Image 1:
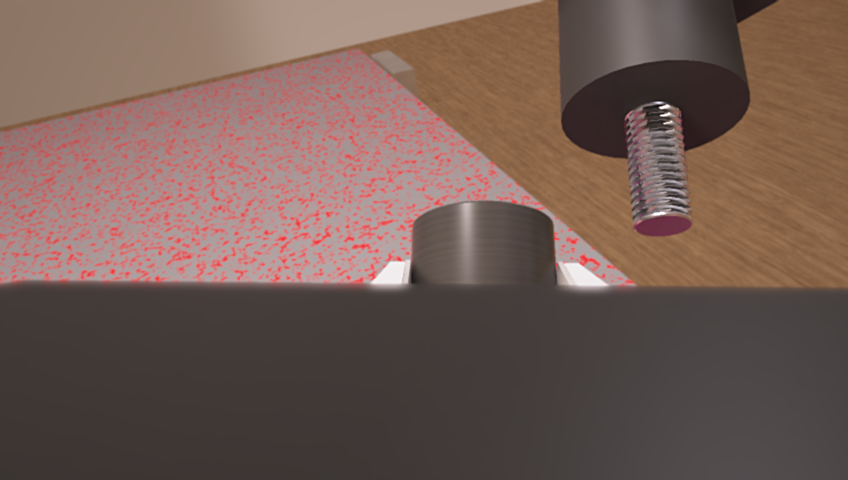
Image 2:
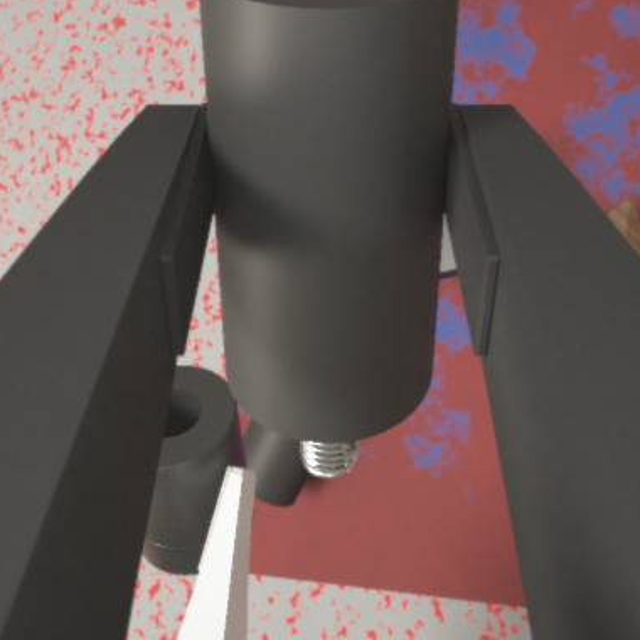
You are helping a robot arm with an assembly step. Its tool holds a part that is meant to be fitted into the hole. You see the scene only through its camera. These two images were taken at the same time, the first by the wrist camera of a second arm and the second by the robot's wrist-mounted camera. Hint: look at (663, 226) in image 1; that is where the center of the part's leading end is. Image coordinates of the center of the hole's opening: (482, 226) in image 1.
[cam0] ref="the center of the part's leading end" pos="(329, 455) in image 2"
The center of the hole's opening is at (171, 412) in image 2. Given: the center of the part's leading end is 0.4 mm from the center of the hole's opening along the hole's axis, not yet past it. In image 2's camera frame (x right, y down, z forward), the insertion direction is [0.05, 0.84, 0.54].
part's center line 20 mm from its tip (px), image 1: (652, 125)
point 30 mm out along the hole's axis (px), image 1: (479, 75)
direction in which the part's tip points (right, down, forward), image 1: [-0.05, 0.92, -0.38]
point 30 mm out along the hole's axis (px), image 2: (144, 288)
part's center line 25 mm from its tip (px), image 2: (329, 346)
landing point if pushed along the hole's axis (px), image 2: (329, 456)
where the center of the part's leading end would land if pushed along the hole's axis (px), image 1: (663, 228)

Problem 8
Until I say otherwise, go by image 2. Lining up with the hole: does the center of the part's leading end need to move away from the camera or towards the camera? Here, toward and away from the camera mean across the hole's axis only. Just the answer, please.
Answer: away

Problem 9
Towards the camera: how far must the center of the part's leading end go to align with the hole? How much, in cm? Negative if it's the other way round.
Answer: -1.61

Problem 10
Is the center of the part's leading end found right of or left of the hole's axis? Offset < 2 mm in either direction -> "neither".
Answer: right

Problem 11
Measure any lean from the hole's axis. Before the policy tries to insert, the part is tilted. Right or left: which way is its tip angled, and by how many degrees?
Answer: Left, 3 degrees

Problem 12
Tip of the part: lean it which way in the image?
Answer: Right

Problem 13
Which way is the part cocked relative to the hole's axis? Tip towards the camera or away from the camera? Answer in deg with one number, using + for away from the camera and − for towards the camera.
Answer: -1

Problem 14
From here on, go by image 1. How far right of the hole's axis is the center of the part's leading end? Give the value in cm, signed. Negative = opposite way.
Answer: 3.00
